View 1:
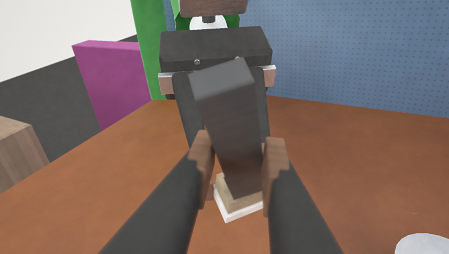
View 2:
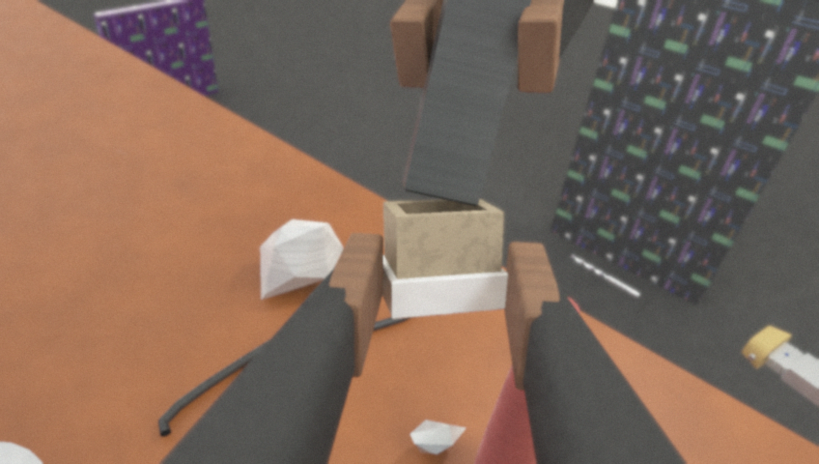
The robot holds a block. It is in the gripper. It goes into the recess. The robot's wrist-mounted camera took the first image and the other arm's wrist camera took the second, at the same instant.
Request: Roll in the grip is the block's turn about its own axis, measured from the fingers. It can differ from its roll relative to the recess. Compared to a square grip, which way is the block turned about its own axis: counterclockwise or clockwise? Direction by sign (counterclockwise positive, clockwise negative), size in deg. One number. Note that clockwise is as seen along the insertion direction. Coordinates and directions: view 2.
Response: 22
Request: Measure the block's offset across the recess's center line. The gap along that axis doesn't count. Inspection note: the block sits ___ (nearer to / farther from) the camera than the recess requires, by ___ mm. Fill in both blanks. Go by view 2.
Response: Farther from, 3.9 mm
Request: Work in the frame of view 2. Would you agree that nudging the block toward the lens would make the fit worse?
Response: No
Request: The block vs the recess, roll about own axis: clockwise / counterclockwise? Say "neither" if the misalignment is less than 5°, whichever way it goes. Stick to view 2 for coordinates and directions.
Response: Clockwise
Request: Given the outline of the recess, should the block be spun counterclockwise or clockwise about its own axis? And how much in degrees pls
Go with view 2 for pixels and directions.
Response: Counterclockwise, 8°
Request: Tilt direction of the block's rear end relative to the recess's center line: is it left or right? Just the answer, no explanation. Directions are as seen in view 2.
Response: Right
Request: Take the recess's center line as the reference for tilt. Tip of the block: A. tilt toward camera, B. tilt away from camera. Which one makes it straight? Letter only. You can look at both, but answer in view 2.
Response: B
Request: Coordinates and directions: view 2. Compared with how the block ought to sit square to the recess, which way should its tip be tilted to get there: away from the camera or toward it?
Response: Away from the camera
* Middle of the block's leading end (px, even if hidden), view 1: [246, 185]
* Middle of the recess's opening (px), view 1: [244, 181]
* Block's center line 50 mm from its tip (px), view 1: [235, 138]
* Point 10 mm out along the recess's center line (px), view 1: [246, 172]
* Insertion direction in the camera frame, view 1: [-0.06, 0.61, 0.79]
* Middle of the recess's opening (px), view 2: [440, 206]
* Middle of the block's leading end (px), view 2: [438, 195]
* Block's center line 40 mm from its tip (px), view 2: [478, 31]
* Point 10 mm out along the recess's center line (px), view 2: [441, 166]
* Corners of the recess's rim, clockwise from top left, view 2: [396, 203], [471, 200], [488, 210], [406, 214]
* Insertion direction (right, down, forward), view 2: [0.00, 0.97, 0.24]
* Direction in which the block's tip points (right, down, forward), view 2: [-0.22, 0.95, 0.22]
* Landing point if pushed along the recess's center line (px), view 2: [438, 203]
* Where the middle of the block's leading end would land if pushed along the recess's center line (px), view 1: [246, 187]
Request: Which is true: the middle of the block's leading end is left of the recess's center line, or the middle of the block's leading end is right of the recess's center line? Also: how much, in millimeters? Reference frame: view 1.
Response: Right, 2.2 mm
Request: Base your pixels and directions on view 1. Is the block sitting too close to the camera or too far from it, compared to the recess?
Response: Too close
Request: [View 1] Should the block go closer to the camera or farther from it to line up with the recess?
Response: Farther
